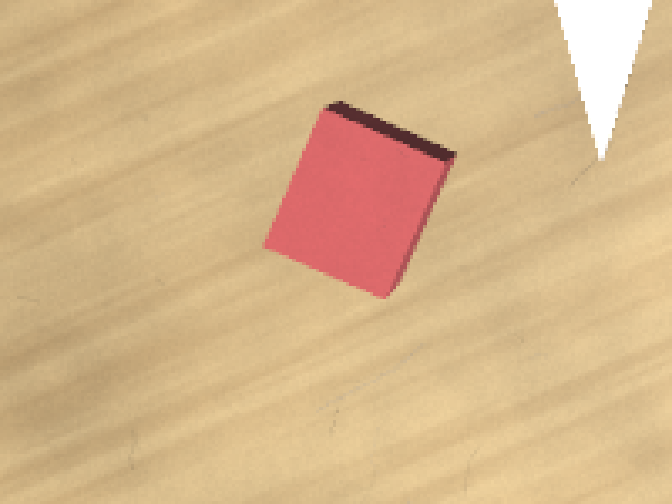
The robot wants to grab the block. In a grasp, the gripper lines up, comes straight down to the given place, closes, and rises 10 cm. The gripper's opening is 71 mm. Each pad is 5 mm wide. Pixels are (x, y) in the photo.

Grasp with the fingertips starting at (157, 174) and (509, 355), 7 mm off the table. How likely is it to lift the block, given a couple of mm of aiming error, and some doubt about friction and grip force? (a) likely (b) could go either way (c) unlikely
b
